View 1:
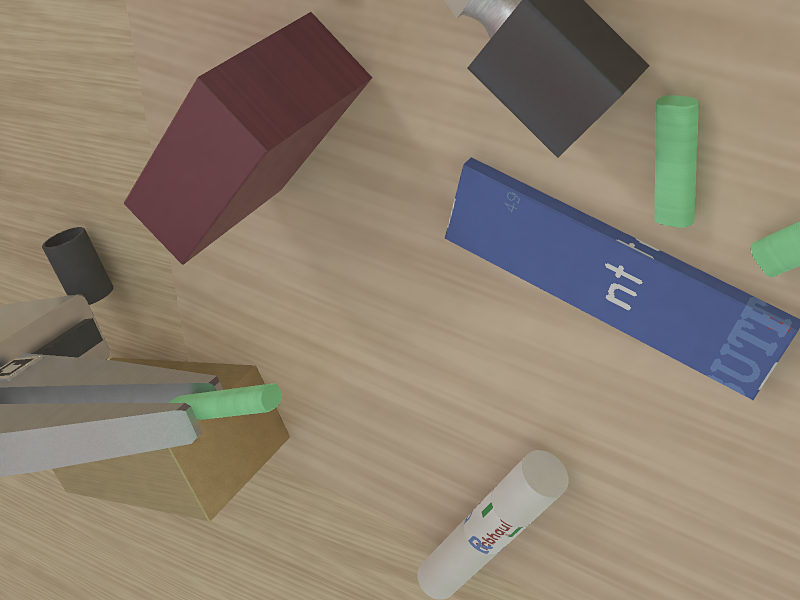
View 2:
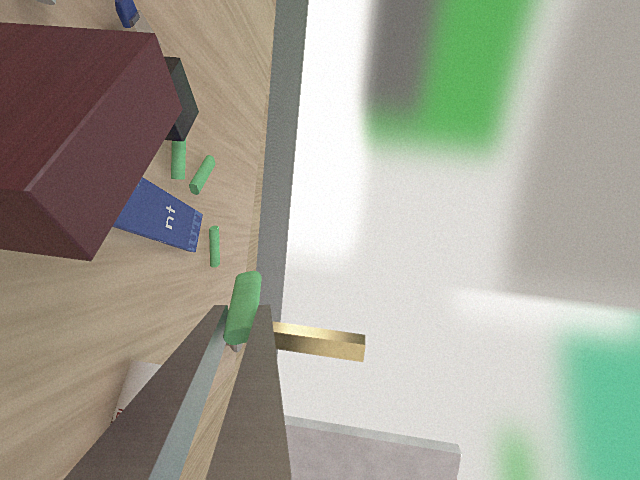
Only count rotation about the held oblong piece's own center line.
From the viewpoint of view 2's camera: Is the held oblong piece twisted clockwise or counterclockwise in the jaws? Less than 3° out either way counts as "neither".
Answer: counterclockwise
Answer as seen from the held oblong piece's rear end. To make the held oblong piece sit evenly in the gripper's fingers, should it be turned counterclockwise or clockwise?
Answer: clockwise
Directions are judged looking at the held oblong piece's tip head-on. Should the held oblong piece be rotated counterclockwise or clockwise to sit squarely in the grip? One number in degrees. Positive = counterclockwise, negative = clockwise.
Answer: 11
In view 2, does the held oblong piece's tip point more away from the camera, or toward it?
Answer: away
